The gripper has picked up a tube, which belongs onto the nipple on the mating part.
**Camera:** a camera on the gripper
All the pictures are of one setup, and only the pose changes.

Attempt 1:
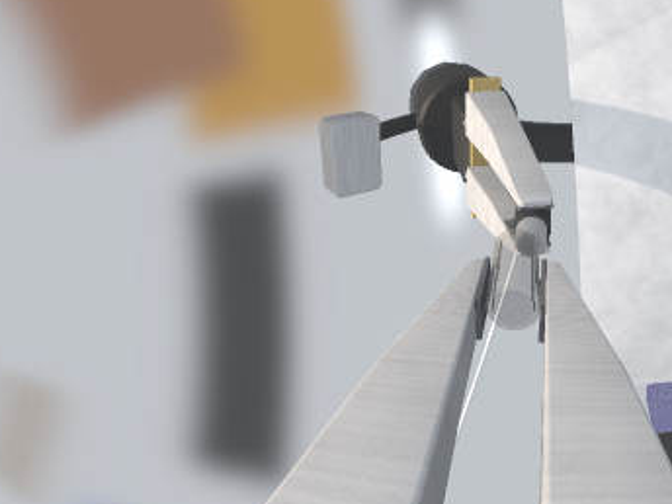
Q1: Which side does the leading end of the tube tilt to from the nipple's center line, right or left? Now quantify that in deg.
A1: Left, 2°
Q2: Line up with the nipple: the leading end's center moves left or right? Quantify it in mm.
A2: Right, 5.2 mm

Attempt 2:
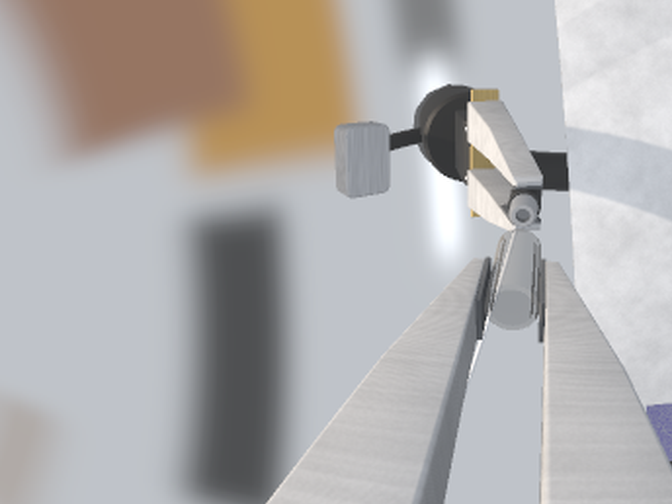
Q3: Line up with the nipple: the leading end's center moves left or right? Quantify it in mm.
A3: Left, 0.5 mm

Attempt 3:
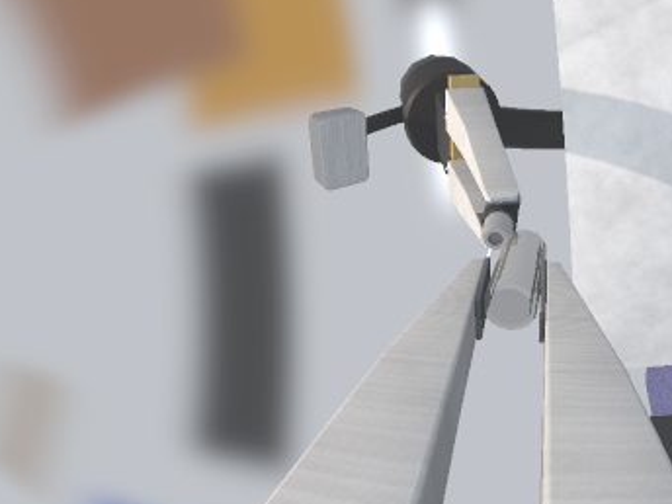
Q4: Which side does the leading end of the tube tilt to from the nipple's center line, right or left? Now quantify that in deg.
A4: Right, 4°
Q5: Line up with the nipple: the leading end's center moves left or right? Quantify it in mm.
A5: Left, 11.6 mm

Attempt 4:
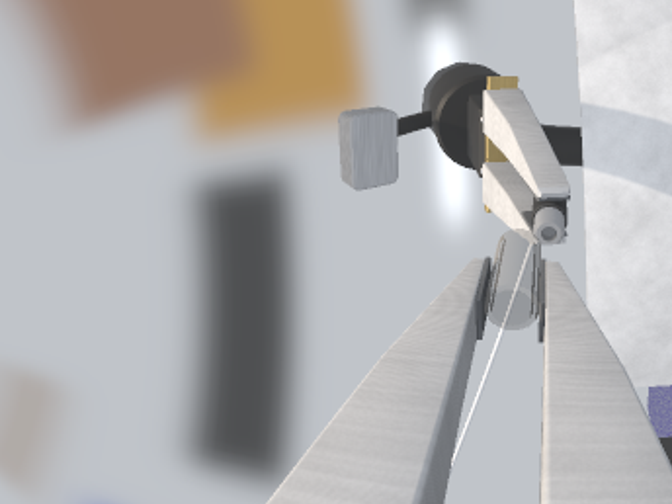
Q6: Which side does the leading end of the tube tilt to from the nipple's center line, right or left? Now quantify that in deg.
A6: Left, 1°
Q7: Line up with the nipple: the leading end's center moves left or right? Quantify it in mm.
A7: Right, 10.7 mm

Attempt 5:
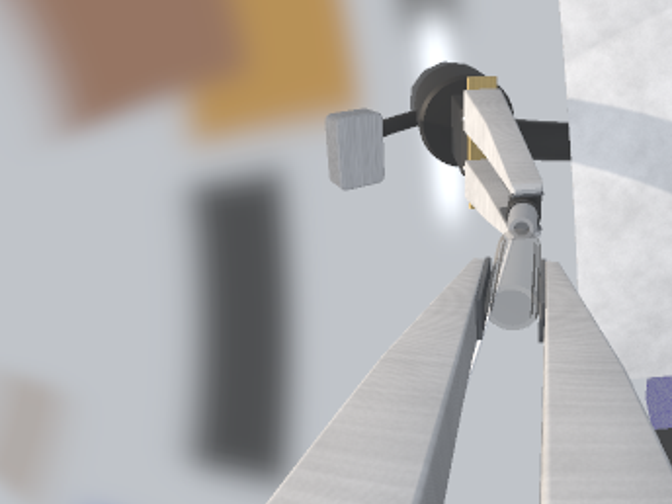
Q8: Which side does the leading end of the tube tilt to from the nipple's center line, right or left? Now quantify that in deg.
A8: 0°
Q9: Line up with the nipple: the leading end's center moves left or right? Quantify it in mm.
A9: 0.0 mm

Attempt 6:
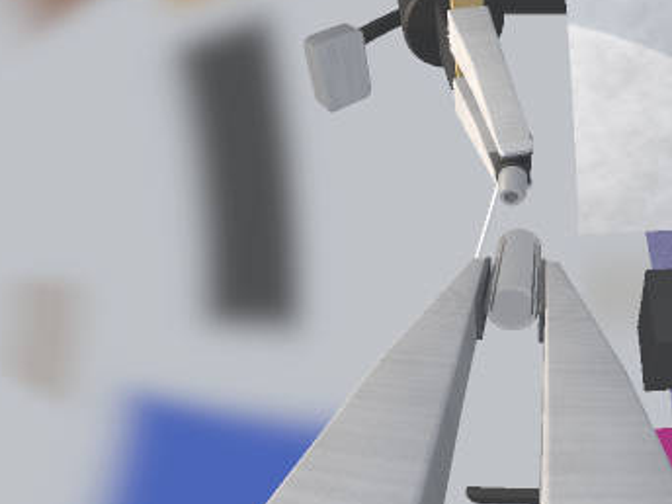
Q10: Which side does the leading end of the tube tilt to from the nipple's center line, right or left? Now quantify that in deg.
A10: Right, 2°
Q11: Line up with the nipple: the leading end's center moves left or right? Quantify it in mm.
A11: Left, 4.5 mm

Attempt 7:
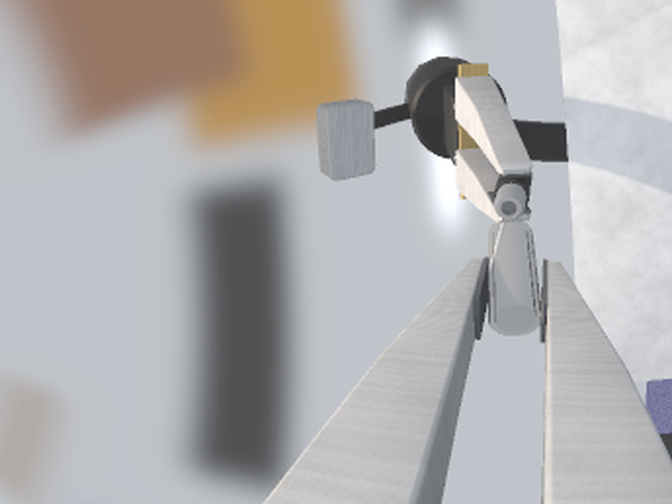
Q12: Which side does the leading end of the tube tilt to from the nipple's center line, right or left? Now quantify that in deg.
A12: Left, 9°
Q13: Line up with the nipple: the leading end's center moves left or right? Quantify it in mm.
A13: Left, 2.6 mm

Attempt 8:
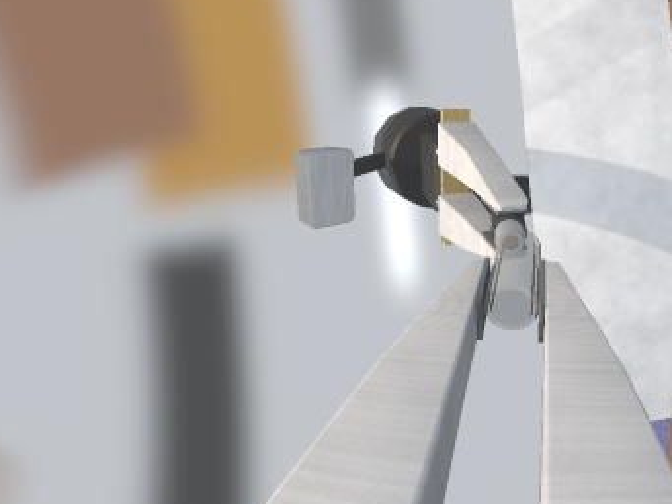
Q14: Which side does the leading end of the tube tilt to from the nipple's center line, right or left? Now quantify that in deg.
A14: Right, 7°
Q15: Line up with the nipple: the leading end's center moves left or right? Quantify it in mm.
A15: Left, 3.0 mm
